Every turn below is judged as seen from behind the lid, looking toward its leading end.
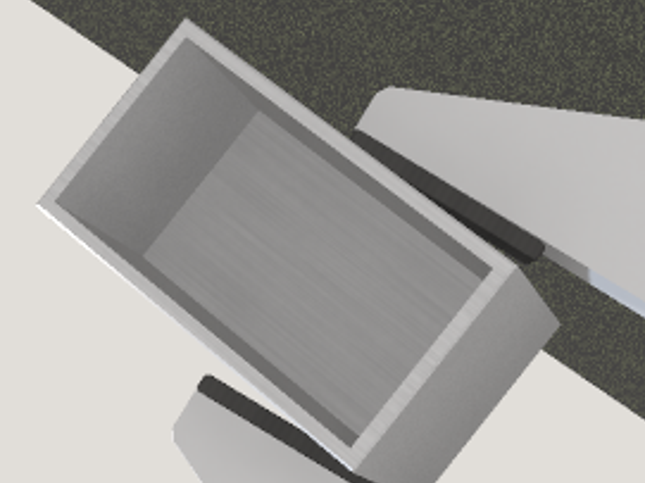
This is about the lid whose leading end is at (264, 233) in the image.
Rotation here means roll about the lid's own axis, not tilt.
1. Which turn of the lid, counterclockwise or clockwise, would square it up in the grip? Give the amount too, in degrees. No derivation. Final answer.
9.5° clockwise
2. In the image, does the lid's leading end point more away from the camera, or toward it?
toward
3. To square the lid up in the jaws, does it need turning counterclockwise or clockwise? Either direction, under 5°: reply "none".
clockwise
